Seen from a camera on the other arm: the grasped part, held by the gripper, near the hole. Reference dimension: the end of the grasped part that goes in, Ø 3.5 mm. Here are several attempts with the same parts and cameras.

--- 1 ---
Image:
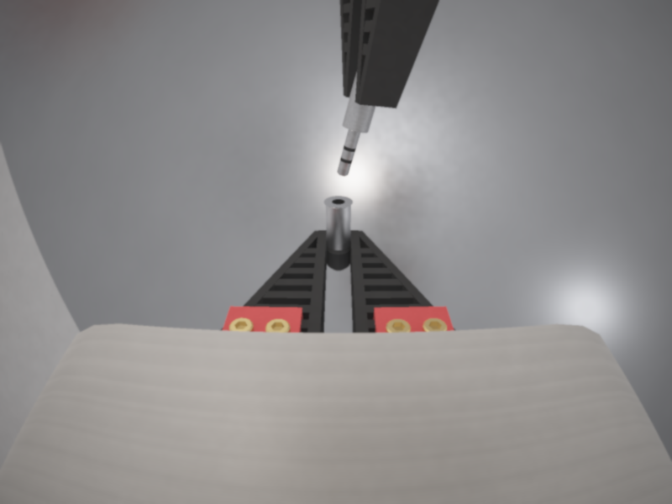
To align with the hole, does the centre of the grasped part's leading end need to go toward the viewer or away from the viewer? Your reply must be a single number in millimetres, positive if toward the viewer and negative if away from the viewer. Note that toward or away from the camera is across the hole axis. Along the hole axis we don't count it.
-4
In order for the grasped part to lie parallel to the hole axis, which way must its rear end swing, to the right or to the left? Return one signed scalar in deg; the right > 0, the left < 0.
-14.3
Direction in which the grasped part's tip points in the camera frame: [-0.25, 0.83, 0.51]

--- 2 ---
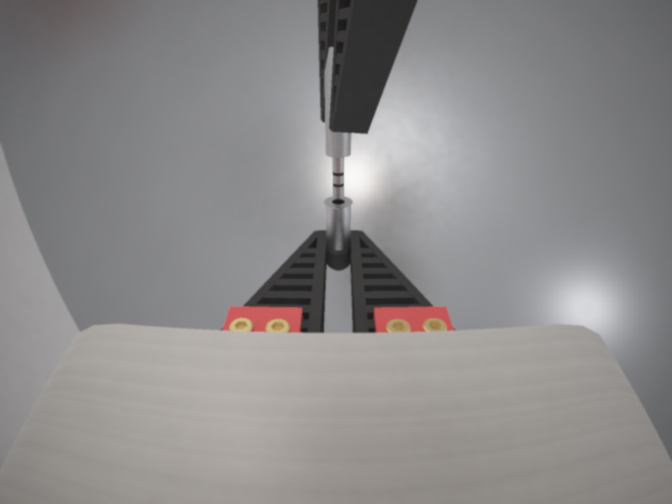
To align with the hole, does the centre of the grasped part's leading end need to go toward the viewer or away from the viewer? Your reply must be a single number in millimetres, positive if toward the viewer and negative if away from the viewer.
0
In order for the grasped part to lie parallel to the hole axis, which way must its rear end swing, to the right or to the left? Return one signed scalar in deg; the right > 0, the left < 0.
0.0
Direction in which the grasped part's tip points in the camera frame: [0.00, 0.85, 0.53]
